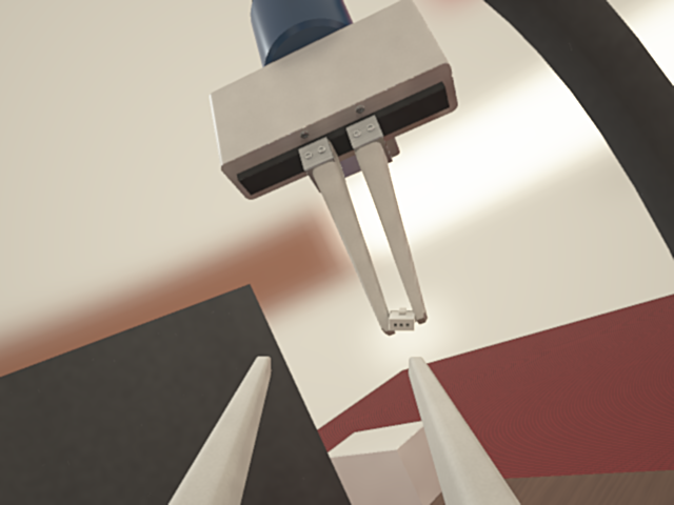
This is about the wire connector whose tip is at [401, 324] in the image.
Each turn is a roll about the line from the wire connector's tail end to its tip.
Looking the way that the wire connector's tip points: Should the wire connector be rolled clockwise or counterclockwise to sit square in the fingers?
clockwise

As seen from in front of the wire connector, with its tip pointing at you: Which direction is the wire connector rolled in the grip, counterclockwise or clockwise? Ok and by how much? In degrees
clockwise, 20 degrees

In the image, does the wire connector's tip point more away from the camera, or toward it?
toward

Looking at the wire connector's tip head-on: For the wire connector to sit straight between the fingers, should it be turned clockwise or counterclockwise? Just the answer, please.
counterclockwise
